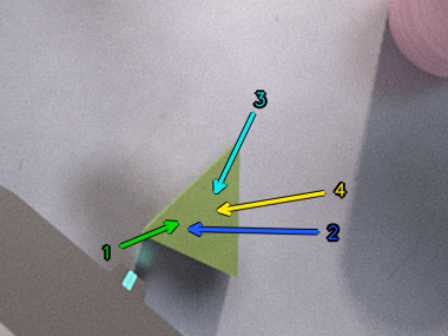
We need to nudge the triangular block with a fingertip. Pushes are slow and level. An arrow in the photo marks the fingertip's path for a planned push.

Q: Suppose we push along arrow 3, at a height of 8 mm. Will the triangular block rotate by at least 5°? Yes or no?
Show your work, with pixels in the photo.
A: The push goes from (253, 114) to (216, 191).
In the photo, it goes mostly down.
The center of mass is at (206, 212).
The push's line passes through the center of mass.
Pushing down, through the center of mass, slides it with almost no turn.
Answer: No
